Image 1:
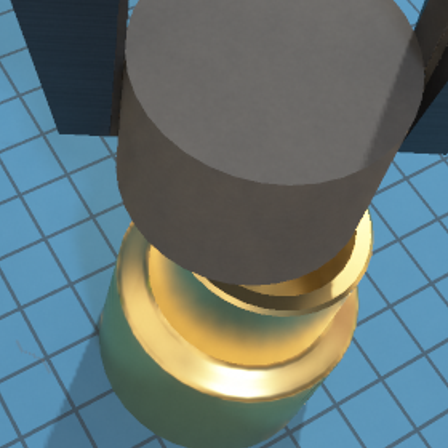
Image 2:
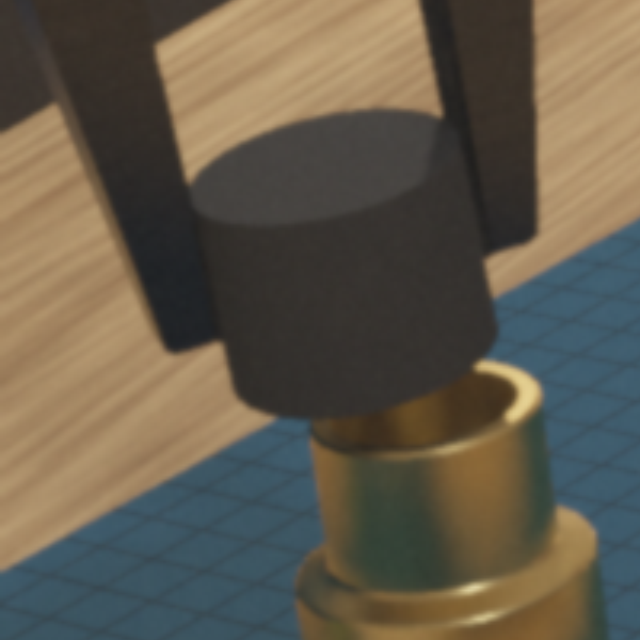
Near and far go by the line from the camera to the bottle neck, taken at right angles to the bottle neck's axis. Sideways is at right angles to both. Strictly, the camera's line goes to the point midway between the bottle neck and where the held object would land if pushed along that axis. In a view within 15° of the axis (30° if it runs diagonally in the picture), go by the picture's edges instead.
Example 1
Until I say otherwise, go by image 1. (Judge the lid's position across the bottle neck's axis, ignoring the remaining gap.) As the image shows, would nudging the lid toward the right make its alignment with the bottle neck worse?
No
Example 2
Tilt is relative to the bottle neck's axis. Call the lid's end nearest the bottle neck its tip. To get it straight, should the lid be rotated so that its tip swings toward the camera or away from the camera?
Toward the camera
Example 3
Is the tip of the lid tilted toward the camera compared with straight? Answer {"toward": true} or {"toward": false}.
{"toward": false}
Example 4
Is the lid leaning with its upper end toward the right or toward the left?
Its upper end is leaning toward the left.
